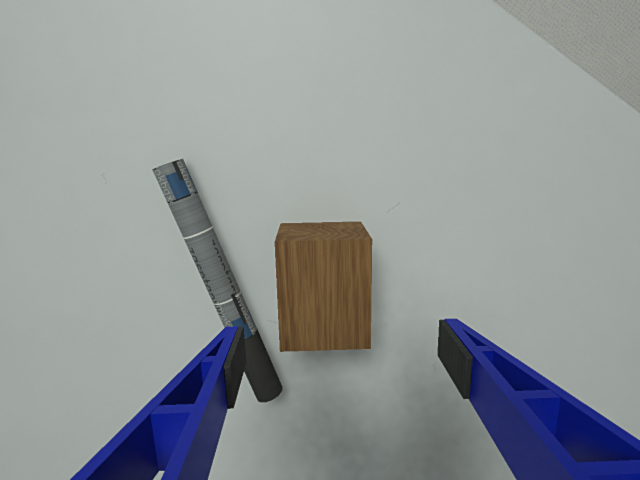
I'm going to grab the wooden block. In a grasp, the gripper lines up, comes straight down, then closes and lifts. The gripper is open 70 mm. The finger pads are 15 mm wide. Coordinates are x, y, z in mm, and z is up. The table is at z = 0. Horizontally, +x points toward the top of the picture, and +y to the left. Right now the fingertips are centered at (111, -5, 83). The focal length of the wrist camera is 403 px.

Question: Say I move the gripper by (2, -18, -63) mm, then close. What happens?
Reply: A finger hits the wooden block on the way in.
